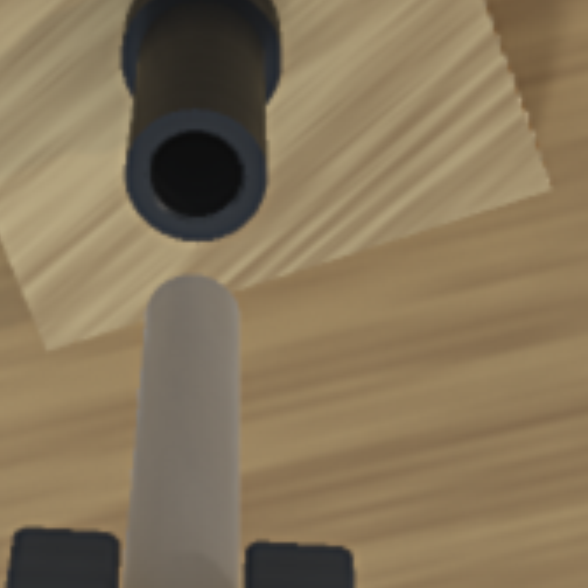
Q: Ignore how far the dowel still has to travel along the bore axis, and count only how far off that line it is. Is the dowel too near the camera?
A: Yes
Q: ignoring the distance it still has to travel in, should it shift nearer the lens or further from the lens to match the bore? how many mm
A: further from the lens, 4.2 mm
